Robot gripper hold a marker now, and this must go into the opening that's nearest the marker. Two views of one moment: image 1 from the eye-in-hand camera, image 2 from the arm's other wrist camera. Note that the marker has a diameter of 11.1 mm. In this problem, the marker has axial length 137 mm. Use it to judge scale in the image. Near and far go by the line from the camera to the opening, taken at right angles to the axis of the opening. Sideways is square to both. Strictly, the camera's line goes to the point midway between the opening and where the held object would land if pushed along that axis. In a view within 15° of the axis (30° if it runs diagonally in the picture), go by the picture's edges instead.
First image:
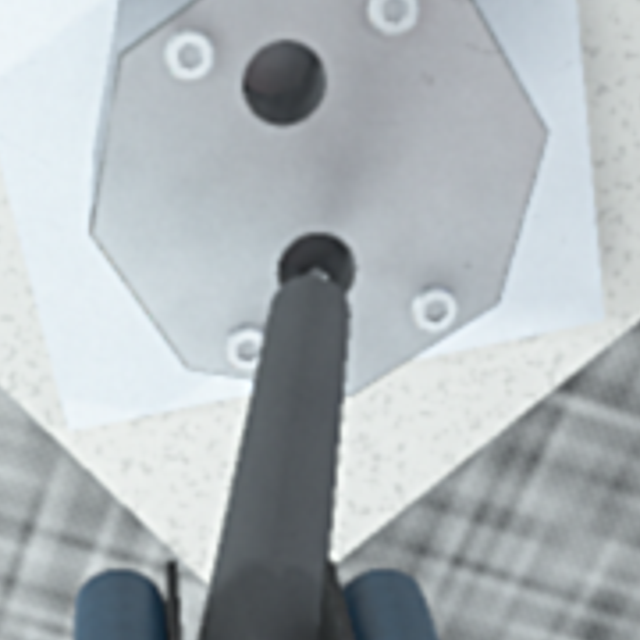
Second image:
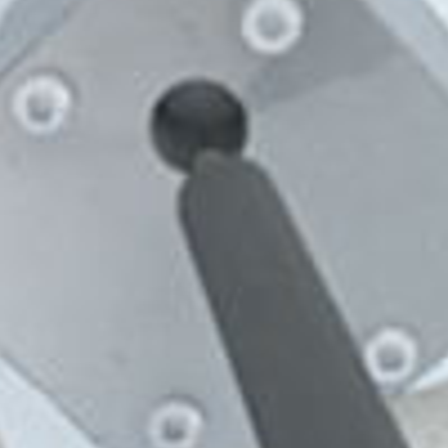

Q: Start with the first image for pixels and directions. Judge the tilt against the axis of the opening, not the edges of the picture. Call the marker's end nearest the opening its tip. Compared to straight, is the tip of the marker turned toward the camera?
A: No
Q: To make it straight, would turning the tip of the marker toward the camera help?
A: Yes
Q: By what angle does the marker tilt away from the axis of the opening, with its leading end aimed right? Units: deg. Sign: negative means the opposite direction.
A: 8
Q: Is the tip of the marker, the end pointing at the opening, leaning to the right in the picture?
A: Yes
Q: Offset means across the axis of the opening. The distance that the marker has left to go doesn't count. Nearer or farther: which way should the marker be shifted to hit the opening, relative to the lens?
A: Farther
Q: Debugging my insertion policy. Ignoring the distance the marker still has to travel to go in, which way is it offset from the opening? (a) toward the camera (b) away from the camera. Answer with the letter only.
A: a
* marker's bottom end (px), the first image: x=316, y=271
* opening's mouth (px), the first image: x=316, y=271
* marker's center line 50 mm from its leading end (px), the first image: x=296, y=401
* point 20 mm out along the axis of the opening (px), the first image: x=331, y=317
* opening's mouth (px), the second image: x=199, y=128
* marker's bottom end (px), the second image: x=205, y=152
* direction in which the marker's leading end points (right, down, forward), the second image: [-0.15, -0.44, 0.88]
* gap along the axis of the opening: 4.7 mm
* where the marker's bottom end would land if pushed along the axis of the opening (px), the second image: x=205, y=140
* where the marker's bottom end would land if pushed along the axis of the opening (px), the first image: x=312, y=261
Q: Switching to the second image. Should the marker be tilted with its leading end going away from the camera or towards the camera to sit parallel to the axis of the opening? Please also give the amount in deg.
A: towards, 2°
